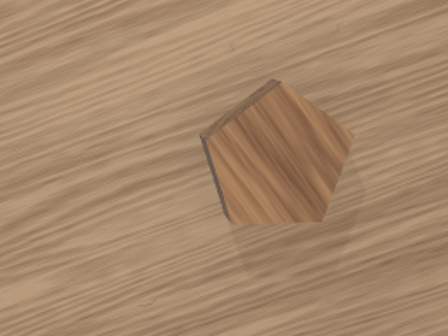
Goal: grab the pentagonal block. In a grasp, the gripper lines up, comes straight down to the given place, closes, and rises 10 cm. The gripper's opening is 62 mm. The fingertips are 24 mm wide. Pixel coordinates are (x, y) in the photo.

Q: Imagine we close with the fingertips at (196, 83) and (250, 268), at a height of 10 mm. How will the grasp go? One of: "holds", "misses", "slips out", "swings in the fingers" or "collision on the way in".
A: holds
